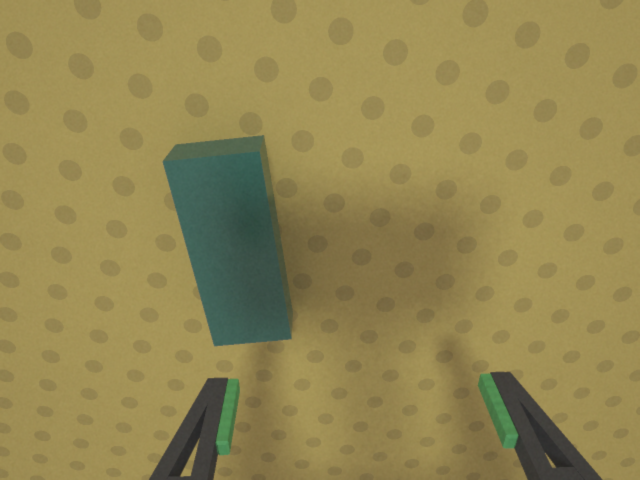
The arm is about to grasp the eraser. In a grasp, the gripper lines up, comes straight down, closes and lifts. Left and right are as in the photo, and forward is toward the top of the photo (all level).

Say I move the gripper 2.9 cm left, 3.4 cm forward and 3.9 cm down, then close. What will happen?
It's held firmly, and lifts cleanly.
